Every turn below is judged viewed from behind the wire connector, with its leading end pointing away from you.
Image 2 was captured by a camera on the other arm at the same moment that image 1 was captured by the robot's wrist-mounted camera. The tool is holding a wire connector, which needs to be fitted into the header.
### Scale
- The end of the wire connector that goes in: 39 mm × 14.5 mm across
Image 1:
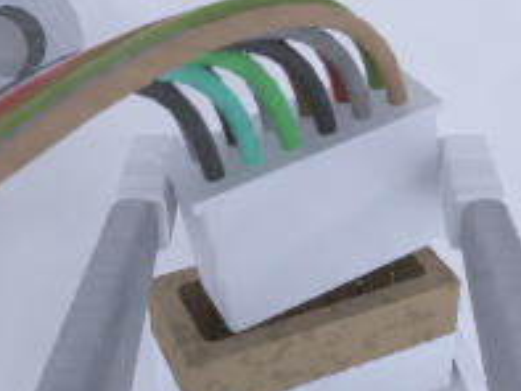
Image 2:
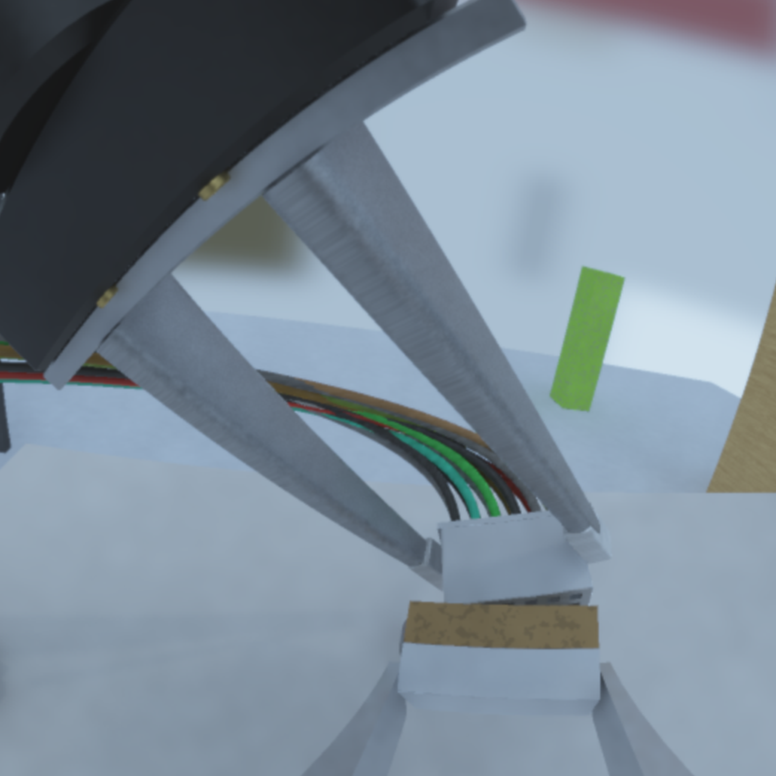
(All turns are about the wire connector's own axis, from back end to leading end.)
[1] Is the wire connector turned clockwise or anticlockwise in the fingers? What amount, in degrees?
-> anticlockwise, 26°
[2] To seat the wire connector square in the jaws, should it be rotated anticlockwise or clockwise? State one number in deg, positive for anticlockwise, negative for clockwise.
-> -26
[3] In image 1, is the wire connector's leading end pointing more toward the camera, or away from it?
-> away
